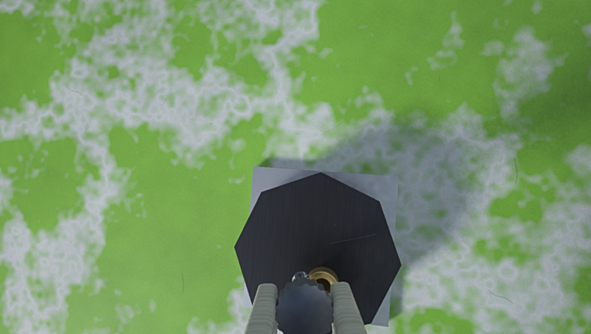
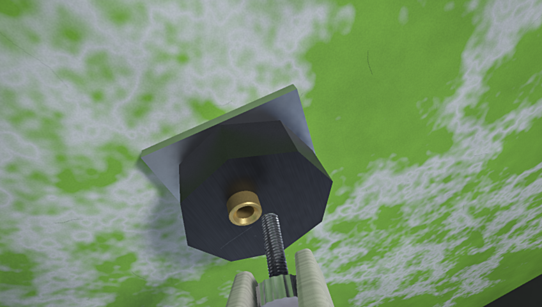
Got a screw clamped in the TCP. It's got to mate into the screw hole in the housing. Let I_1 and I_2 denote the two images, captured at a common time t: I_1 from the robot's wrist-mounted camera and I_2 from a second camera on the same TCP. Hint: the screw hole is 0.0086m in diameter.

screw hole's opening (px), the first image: (321, 288)
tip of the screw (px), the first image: (301, 280)
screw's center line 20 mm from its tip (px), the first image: (302, 295)
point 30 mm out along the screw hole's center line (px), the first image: (317, 318)
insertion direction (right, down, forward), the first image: [0.14, 0.02, 0.99]
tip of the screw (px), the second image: (269, 217)
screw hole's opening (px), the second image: (245, 214)
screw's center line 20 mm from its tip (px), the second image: (276, 259)
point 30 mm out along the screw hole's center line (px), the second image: (261, 275)
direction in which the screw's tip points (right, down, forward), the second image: [-0.14, -0.69, 0.71]
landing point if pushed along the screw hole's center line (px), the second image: (267, 211)
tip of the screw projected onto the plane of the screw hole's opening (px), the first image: (302, 277)
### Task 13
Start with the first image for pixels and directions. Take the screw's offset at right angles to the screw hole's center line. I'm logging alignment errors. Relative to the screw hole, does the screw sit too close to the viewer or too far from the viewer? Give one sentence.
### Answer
It sits too close to the viewer.
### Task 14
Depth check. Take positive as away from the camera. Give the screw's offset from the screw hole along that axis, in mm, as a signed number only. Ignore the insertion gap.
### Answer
-2.3
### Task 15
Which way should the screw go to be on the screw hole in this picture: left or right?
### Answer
right
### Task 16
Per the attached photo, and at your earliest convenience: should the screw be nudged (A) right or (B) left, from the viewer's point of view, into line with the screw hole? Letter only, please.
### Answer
A
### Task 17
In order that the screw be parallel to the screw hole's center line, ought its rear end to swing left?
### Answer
yes
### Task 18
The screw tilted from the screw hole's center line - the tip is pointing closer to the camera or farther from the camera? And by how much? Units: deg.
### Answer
5 degrees farther
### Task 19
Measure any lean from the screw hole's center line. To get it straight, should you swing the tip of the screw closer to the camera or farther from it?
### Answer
closer
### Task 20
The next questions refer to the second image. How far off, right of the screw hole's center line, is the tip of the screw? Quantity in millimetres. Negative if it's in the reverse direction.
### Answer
+9.7
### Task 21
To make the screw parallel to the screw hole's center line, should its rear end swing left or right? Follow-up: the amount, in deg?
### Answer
8 degrees right
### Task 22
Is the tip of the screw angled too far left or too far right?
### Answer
Too far right
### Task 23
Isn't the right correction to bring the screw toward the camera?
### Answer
Yes
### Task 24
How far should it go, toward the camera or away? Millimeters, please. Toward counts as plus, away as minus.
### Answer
+2.5 mm
